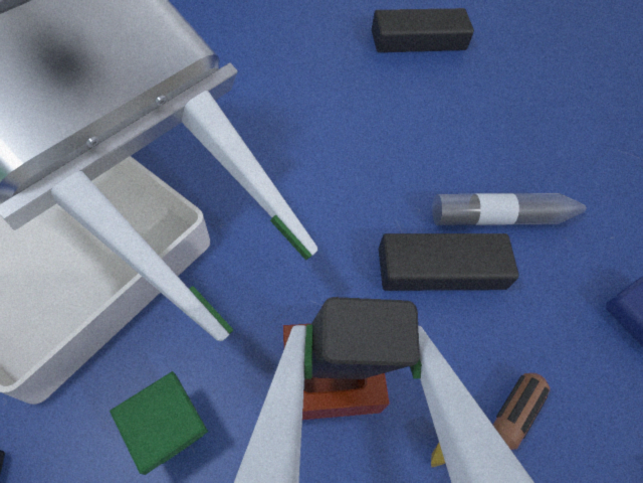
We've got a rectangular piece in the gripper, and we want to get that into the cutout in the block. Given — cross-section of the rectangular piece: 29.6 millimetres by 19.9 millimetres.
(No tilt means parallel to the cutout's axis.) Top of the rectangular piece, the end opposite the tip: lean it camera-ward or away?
Away
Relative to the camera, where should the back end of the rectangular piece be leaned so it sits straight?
Away from the camera
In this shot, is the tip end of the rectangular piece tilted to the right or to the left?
It's tilted to the left.
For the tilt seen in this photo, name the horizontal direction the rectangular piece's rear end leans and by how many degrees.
Right, 6.5°
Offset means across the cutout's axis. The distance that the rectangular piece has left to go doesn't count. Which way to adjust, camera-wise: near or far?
Near.
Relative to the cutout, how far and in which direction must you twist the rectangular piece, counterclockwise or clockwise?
Twist it 5.5° counterclockwise.
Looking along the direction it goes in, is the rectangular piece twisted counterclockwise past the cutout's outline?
No.
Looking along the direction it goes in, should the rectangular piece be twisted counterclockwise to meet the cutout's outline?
Yes.
